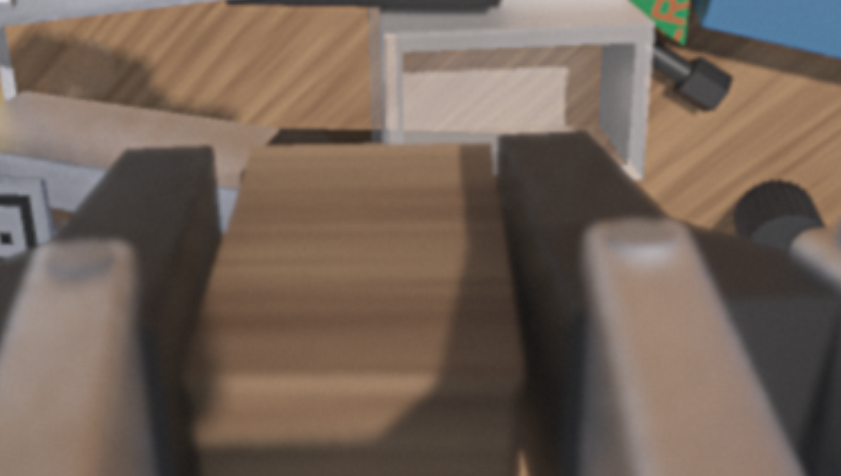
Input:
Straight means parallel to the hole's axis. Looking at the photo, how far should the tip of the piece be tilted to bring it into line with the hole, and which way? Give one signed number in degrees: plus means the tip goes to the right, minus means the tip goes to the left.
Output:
-5°
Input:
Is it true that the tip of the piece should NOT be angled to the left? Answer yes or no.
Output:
no
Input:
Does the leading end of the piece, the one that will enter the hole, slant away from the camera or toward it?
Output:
toward
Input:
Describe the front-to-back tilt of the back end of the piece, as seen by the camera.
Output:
Leaning away from the camera
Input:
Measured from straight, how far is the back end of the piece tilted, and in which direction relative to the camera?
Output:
5°, away from the camera
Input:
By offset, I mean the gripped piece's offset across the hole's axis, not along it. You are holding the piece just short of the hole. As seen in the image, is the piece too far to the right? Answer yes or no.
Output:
No
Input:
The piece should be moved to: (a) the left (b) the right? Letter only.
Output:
b
